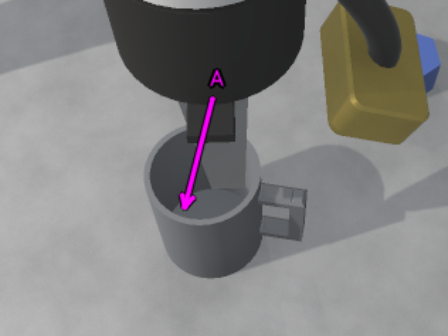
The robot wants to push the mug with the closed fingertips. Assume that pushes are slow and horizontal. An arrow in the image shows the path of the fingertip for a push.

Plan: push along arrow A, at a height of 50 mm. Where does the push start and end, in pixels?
From [212, 98] to [184, 207]

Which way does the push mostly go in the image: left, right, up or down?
down

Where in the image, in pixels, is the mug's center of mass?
[218, 209]

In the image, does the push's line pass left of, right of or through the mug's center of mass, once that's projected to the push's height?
Left of it

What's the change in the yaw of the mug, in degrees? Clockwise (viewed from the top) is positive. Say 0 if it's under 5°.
-34
